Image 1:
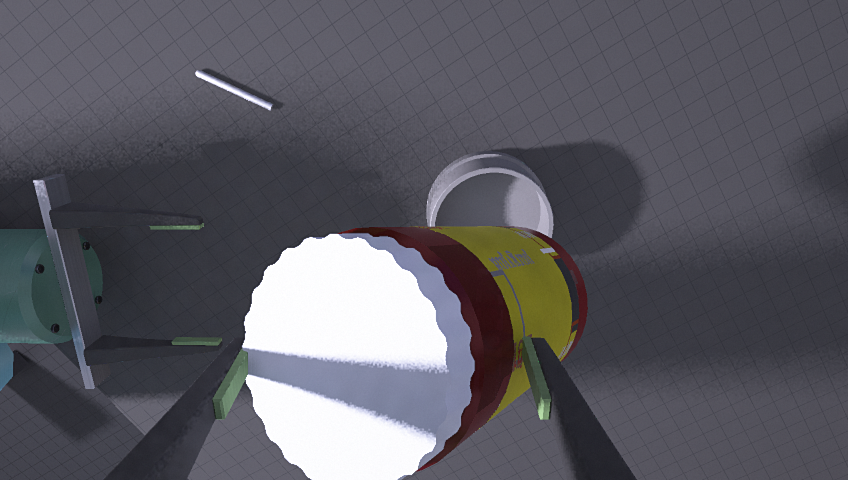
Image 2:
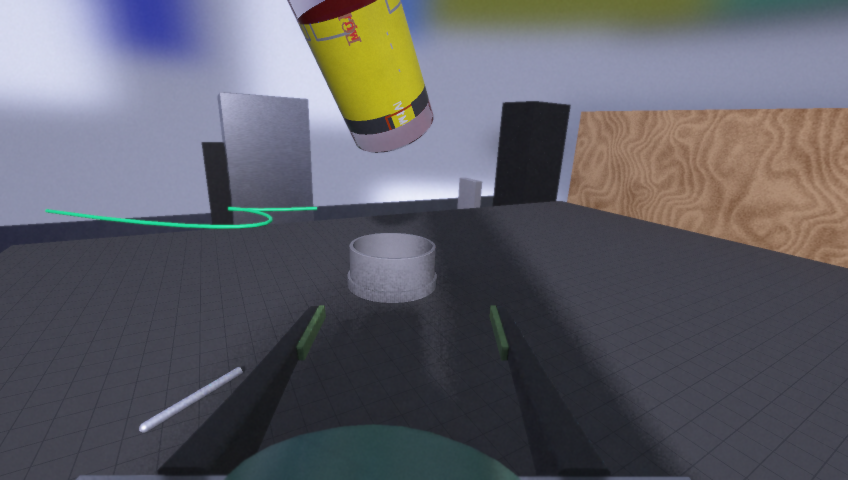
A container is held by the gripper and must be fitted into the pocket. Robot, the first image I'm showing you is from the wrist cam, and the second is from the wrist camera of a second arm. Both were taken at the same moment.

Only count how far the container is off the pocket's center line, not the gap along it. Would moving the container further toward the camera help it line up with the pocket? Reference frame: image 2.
No

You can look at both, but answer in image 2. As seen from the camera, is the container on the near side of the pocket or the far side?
near

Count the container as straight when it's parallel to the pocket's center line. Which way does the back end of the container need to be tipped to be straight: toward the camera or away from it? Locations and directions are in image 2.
The back end needs to be tipped away from the camera.

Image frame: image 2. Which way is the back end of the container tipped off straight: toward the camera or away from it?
The back end is tipped toward the camera.

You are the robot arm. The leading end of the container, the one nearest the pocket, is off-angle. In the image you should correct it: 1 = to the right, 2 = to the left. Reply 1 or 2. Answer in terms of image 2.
2

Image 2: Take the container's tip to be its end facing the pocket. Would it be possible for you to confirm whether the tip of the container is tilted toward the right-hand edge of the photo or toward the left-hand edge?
It is tilted toward the right-hand edge.
